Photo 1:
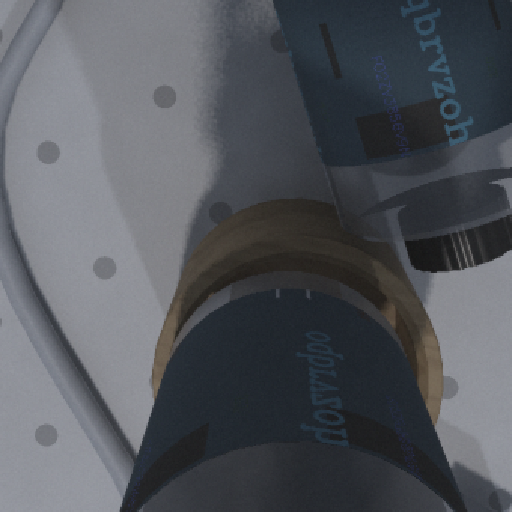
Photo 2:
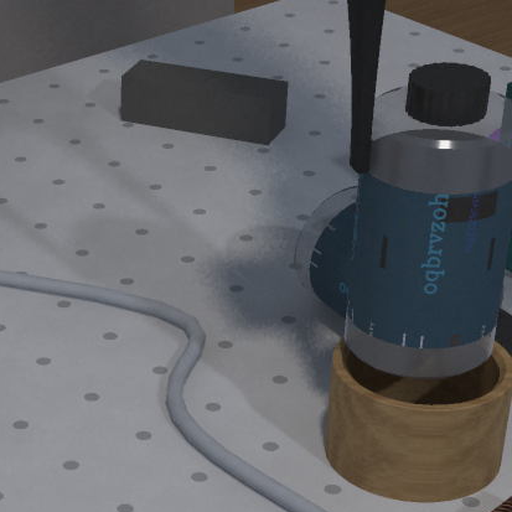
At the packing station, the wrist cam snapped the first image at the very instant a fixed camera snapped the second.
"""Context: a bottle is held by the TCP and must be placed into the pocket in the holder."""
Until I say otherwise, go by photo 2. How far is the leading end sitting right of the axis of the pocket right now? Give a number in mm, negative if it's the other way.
-2.8
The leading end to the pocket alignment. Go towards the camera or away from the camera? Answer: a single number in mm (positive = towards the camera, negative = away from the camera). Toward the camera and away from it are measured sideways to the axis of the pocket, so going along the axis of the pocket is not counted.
0.5
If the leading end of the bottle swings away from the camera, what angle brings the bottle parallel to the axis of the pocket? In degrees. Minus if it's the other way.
0.0
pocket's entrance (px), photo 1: (297, 381)
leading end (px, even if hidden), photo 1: (287, 389)
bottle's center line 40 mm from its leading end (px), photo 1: (290, 494)
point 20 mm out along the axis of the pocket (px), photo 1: (300, 424)
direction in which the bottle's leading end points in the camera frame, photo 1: [0.00, -0.05, 1.00]
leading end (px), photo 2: (417, 343)
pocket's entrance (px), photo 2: (423, 361)
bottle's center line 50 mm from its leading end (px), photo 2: (432, 221)
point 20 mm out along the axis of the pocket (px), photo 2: (428, 315)
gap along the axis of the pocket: 7.3 mm
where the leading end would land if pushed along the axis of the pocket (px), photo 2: (415, 360)
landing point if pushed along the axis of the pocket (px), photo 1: (286, 374)
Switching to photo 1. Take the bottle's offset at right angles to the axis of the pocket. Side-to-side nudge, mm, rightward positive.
2.3 mm
